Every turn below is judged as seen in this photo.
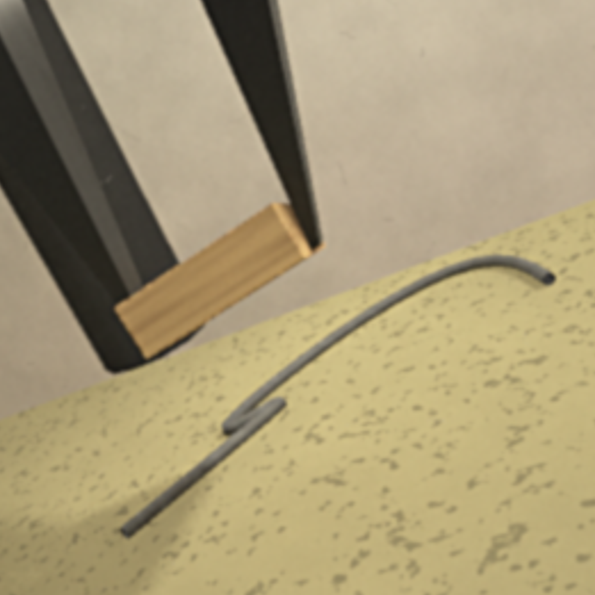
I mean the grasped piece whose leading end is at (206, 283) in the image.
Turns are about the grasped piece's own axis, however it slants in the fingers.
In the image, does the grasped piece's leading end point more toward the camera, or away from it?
toward
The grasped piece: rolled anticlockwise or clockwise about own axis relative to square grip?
anticlockwise
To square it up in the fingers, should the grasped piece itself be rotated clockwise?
yes
